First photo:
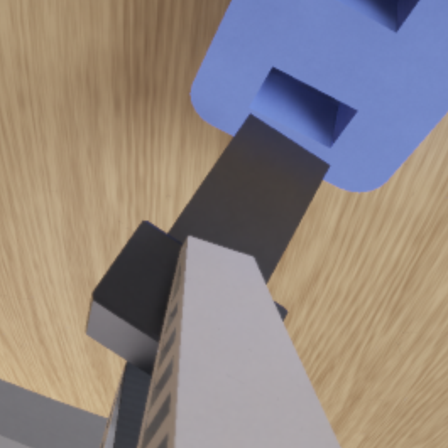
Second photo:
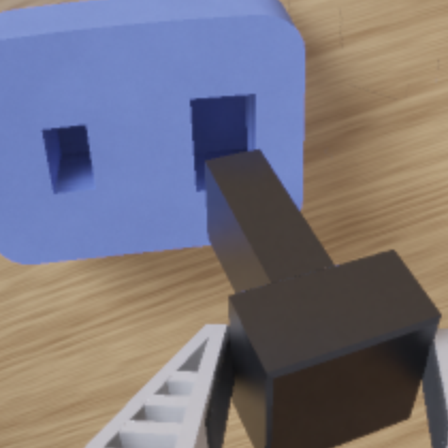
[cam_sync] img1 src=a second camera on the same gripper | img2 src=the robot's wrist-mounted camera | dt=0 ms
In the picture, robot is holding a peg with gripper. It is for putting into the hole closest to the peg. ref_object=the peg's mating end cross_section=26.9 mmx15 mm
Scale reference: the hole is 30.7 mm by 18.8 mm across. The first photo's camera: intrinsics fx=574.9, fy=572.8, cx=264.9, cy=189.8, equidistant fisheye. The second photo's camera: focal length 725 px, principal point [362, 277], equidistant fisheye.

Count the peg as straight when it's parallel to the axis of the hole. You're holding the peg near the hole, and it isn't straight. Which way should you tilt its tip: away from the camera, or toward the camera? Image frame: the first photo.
away
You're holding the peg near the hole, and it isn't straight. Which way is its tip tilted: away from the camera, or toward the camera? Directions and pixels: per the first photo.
toward
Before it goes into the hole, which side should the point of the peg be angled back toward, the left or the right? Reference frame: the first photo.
It should be angled back toward the left.
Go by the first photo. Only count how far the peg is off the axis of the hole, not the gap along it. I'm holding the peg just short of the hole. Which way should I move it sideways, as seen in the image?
Right.
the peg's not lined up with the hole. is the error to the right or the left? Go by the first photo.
to the left
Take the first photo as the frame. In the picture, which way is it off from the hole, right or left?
left
